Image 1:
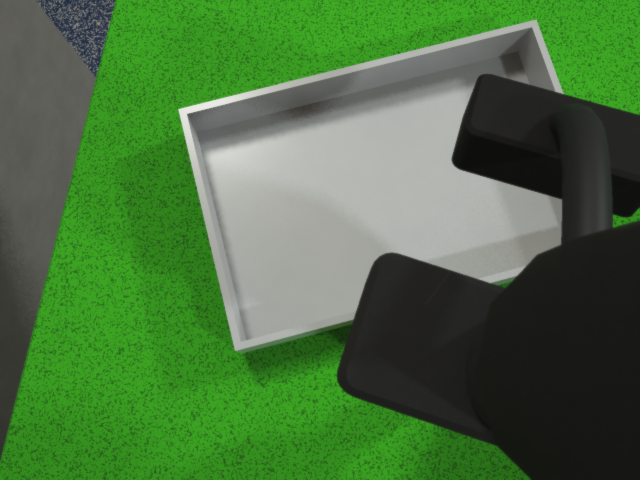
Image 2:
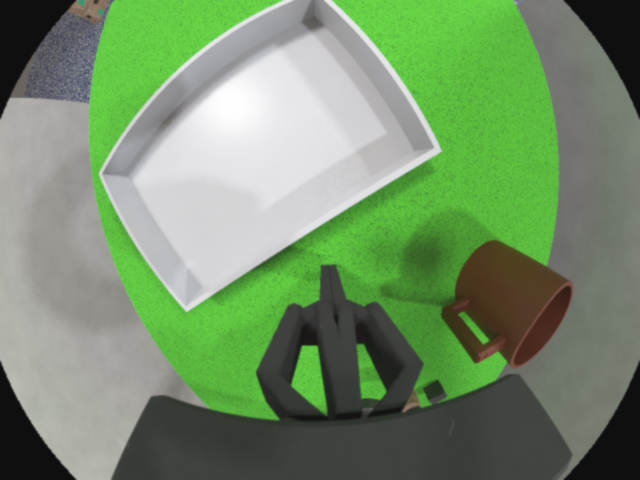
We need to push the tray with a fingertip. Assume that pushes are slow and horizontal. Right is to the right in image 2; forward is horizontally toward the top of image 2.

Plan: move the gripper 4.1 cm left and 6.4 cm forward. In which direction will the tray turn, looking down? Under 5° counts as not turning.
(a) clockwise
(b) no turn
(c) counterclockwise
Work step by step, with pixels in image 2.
The push goes from (327, 277) to (267, 192).
In image 2, it goes mostly up.
The center of mass is at (237, 147).
The push's line passes through the center of mass.
Pushing up, through the center of mass, slides it with almost no turn.
Answer: b

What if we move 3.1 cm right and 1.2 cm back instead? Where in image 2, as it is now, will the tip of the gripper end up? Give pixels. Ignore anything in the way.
(366, 289)

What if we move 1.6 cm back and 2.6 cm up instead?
(329, 315)

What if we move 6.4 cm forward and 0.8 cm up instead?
(329, 192)
